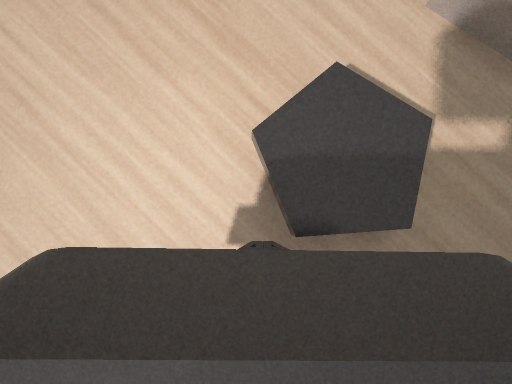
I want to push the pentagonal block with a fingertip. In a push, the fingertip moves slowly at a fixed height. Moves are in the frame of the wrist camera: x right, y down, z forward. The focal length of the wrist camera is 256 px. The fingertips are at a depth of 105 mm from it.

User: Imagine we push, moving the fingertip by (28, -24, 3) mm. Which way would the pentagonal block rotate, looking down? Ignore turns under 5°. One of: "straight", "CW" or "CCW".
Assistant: CCW

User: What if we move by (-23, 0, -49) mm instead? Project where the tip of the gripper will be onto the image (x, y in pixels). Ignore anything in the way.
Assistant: (162, 292)

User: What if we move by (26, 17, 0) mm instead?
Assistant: (326, 286)
